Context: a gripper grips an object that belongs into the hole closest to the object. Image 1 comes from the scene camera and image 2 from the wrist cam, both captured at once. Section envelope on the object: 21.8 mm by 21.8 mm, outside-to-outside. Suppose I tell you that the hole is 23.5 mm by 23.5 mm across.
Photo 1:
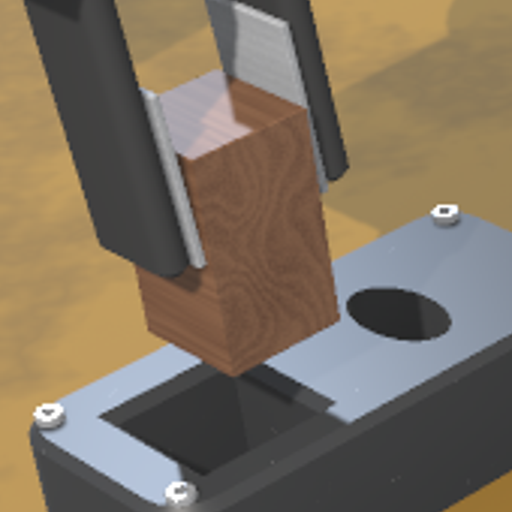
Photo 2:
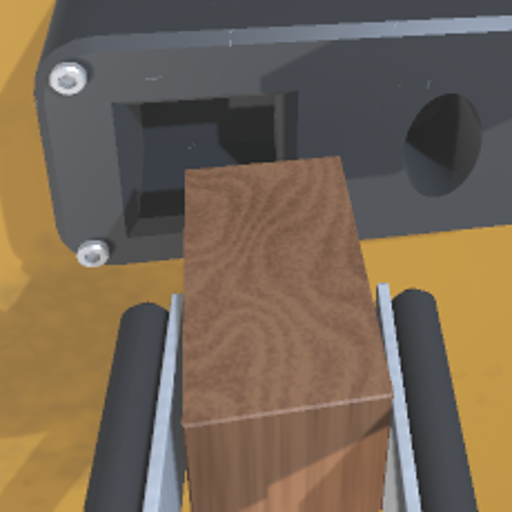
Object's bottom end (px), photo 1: [244, 327]
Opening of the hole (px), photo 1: [217, 409]
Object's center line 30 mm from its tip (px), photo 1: [213, 160]
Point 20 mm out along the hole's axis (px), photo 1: [196, 302]
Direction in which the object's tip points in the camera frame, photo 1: [0.04, 0.80, 0.59]
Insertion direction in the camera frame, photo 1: [0.04, 0.80, 0.59]
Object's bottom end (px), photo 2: [264, 218]
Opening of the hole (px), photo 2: [210, 166]
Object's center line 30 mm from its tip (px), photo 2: [283, 404]
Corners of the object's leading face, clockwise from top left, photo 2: [184, 168], [339, 154], [335, 261], [193, 278]
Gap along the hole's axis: 11.9 mm
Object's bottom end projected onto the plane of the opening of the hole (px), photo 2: [259, 163]
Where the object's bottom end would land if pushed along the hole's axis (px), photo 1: [256, 390]
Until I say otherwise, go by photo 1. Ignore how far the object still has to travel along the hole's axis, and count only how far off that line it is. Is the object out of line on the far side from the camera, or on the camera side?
On the far side from the camera, 3.8 mm.
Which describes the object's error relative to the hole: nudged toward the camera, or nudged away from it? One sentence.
It's nudged away from the camera.
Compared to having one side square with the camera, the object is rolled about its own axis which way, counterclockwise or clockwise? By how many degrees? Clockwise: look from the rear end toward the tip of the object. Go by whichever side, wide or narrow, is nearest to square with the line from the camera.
Counterclockwise, 33°
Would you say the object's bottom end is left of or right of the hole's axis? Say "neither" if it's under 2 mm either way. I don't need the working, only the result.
Right
